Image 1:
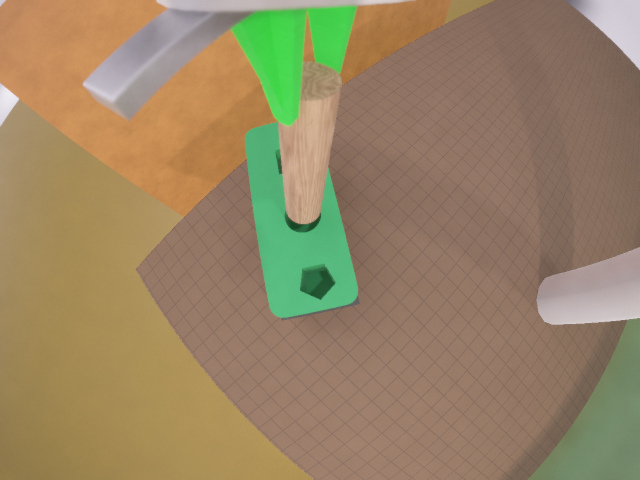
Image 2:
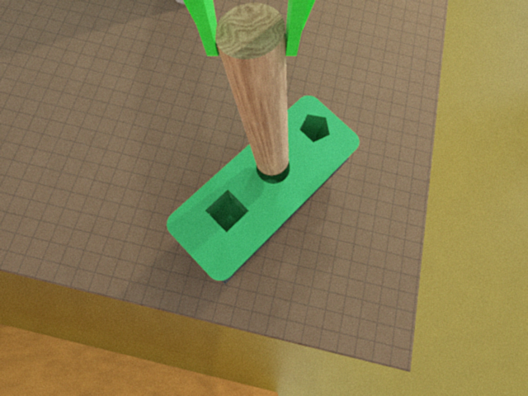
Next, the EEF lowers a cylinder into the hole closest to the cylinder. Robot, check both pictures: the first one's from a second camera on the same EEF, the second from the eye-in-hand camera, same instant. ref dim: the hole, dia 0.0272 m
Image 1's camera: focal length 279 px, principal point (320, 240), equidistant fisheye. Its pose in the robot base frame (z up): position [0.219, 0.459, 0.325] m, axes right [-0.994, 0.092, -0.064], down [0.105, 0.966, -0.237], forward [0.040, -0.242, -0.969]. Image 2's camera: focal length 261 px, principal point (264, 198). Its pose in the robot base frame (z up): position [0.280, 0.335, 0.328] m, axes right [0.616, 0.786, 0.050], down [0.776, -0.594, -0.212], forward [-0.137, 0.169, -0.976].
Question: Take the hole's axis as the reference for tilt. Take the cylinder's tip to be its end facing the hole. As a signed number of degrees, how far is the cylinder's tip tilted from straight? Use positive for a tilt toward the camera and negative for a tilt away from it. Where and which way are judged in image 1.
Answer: +3°
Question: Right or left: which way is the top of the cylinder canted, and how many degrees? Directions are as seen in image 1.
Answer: Right, 9 degrees
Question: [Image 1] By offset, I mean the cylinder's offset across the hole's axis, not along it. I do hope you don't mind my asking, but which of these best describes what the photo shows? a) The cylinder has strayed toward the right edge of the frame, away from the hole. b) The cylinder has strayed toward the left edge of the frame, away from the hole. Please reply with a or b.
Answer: a
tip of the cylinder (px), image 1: (303, 207)
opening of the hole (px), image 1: (302, 214)
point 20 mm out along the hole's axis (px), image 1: (299, 205)
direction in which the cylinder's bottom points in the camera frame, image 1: [-0.07, 0.33, 0.94]
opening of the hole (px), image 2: (273, 167)
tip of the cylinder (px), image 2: (272, 159)
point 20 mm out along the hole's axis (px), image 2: (275, 158)
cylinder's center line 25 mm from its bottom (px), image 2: (269, 144)
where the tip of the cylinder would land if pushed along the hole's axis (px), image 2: (270, 165)
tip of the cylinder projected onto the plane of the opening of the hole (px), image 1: (305, 213)
